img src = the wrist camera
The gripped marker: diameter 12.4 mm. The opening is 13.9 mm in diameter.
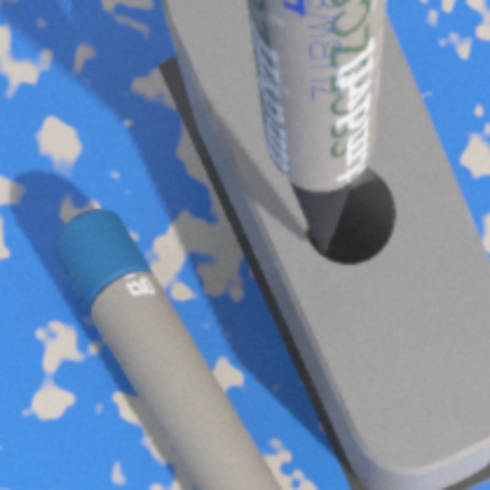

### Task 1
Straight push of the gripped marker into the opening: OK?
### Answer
No. Shift the gripped marker 3.9 mm to the right and 5.7 mm further from the camera. Then guide it straight in.
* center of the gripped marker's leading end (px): [322, 248]
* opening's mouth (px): [348, 214]
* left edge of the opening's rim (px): [301, 216]
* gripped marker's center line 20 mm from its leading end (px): [320, 161]
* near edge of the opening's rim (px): [350, 264]
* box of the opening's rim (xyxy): [301, 163, 395, 264]
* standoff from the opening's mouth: 2.6 mm
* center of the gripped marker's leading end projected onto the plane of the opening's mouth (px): [323, 257]
